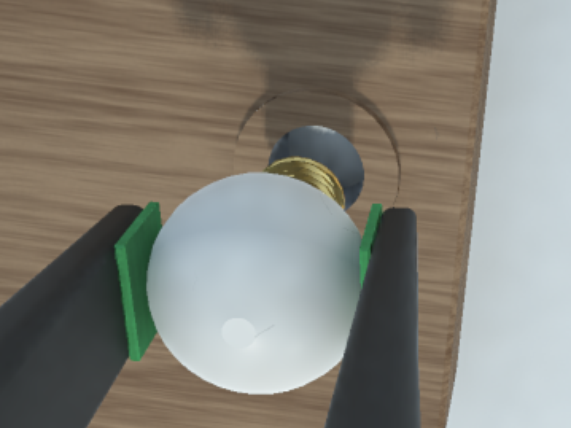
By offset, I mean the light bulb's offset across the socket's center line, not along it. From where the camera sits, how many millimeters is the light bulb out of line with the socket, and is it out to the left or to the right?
0.6 mm, to the left
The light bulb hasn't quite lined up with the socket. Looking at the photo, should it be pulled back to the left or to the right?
It should be pulled back to the right.
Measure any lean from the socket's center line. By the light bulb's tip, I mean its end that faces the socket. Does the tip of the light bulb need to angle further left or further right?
Further right
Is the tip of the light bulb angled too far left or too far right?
Too far left
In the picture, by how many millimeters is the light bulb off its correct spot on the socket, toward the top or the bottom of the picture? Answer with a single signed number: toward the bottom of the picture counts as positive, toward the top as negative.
+1.1 mm
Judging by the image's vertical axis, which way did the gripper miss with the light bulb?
Down
